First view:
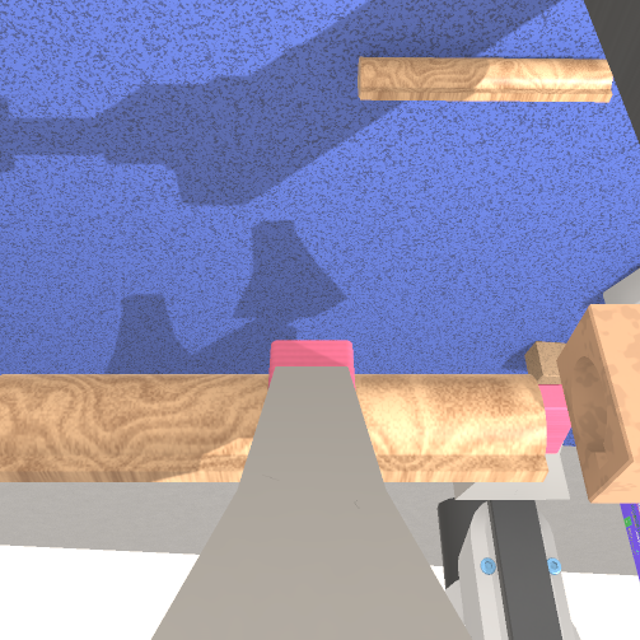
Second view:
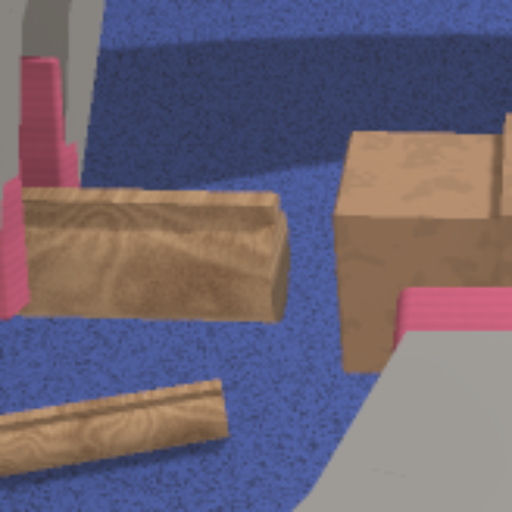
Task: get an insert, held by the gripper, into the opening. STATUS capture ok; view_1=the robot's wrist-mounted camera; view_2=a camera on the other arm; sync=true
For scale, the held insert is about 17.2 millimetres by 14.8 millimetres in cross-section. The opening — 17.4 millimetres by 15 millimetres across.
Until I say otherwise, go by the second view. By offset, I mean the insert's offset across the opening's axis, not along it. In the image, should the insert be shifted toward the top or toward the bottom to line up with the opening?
Toward the top
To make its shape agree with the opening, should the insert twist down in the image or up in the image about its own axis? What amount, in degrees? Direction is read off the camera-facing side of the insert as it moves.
down, 7 degrees
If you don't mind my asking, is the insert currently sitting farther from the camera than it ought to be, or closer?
closer
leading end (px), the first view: [532, 419]
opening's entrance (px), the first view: [588, 403]
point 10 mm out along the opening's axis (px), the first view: [527, 403]
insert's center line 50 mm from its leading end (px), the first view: [235, 419]
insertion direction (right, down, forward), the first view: [1.00, 0.00, 0.00]
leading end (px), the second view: [280, 266]
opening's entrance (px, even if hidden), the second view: [346, 251]
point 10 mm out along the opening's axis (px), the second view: [272, 249]
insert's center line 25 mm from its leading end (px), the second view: [91, 261]
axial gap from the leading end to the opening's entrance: 8.1 mm
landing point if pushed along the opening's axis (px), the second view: [341, 267]
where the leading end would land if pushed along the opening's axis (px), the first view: [580, 419]
